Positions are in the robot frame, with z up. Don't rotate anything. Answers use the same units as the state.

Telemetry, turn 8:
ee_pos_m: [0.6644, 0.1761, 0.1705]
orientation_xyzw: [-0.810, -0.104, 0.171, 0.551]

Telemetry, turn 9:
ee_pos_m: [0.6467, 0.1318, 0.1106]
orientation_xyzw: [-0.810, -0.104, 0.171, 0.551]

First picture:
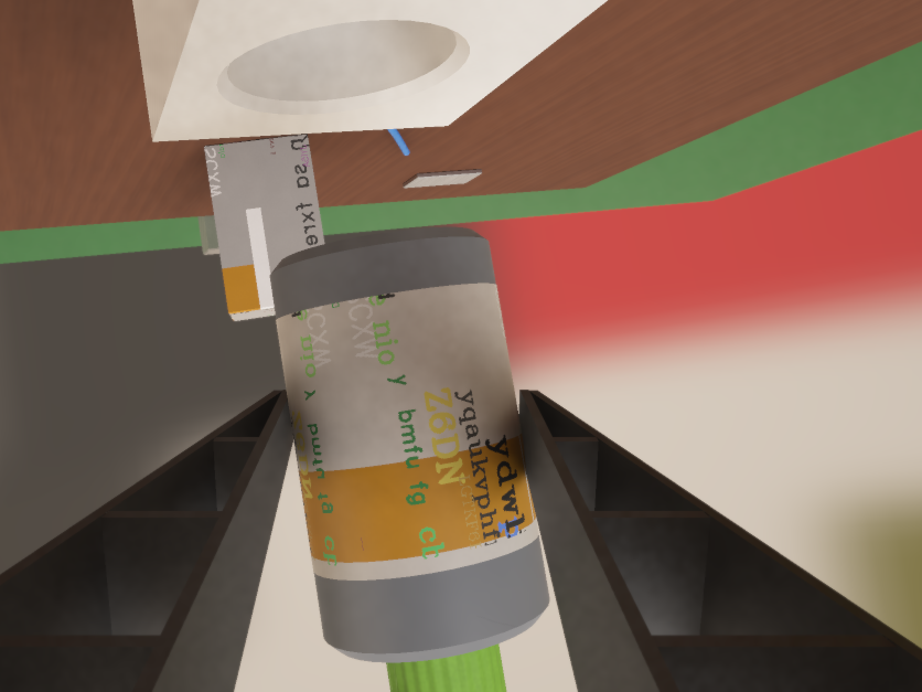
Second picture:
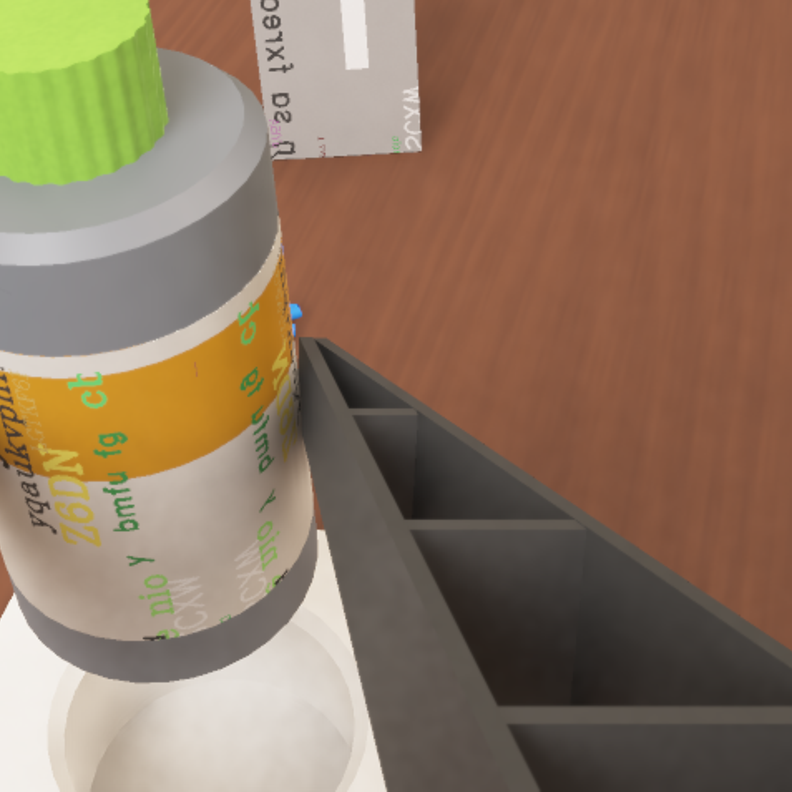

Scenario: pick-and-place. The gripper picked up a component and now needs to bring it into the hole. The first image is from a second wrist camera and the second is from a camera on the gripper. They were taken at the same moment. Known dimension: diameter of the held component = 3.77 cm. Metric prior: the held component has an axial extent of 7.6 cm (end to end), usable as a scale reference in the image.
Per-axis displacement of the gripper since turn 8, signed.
[-0.0177, -0.0443, -0.0599]
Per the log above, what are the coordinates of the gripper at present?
[0.6467, 0.1318, 0.1106]
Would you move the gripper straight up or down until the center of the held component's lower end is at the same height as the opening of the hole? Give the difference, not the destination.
[0.0000, 0.0000, -0.0314]
